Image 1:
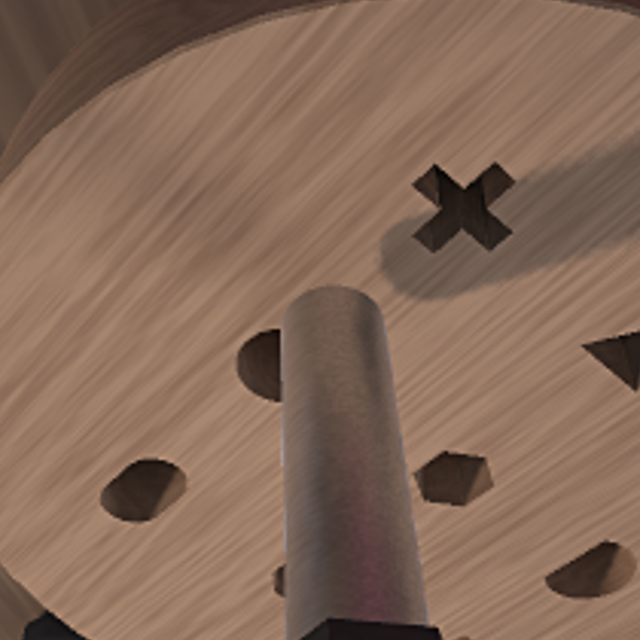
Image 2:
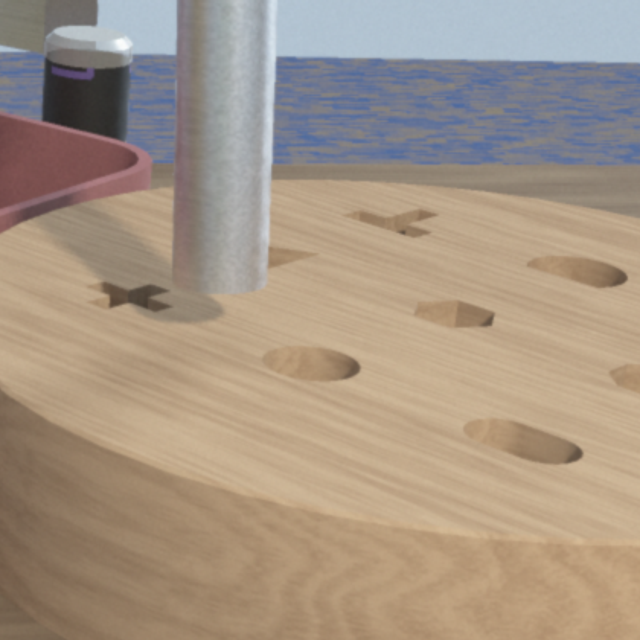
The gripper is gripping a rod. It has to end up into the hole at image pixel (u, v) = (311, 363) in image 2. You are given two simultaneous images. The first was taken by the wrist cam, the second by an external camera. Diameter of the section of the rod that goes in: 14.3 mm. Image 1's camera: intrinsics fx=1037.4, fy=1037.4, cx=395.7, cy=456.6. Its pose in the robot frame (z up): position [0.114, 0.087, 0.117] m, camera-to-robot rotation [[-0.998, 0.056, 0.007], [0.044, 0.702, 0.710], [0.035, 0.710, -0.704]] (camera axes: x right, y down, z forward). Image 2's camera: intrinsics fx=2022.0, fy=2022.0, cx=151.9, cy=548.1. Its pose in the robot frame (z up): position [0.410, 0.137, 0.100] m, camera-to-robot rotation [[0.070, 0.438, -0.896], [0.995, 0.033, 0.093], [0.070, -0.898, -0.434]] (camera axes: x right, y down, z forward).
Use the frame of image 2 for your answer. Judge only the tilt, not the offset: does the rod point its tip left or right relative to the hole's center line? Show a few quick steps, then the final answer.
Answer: Tip at (219, 281)
30 mm back along its center line: (225, 78)
If it were straight, that would be at (237, 81)
The difference has a component of 12.5 px left
At about 6.97 px/mm, that's 12.5 / 6.97 = 1.8 mm
Its tail end leans asin(1.8 / 30) = 3° that way, so its tip points right
Answer: right
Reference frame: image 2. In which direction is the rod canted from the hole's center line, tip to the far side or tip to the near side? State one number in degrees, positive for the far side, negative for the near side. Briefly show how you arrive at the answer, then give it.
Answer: Tip at (219, 281)
30 mm back along its center line: (225, 78)
If it were straight, that would be at (237, 81)
The difference has a component of 2.4 px to the far side
At about 1.56 px/mm, that's 2.4 / 1.56 = 1.5 mm
Its tail end leans asin(1.5 / 30) = 3° that way, so its tip points to the near side
Answer: -3
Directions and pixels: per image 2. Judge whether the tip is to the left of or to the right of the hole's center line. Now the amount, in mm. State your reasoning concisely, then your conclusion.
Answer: Tip at (219, 281), hole at (311, 363)
Gap along the axis ≈ 9.2 mm
Pushed straight in, it lands at (214, 339)
Its miss has a component of 99.1 px left
Scale that way ≈ 6.68 px/mm
Offset = 99.1 / 6.68 = 14.8 mm
Answer: 14.8 mm left
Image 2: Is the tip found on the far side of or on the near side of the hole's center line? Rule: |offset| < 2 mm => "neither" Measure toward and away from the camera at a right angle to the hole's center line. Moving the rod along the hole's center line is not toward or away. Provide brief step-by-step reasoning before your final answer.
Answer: Image 2: tip at (219, 281), hole at (311, 363)
Image 1: tip at (333, 330), hole at (284, 366)
Let g be the gap along the axis, d the offset away from image 2's camera, and s the offset to the right in image 2
s ≈ -14.8 mm
In image 2 it looks 10.7 mm out along the axis: 0.94 g + 0.34 d + 0.01 s = 10.7
In image 1 it looks 6.2 mm across the axis (right is positive): 1.0 d + 0.02 s = 6.2
Solving: g = 9.2 mm, d = 6.5 mm
Answer: far side
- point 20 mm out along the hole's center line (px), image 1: (278, 461)
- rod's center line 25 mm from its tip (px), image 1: (343, 452)
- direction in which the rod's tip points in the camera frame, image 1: [-0.09, -0.67, 0.74]
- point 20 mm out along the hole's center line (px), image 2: (325, 233)
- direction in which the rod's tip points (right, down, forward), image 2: [-0.01, 0.92, 0.38]
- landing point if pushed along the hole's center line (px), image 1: (333, 289)
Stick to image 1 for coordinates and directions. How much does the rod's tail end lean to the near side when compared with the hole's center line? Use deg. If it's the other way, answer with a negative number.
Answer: 3
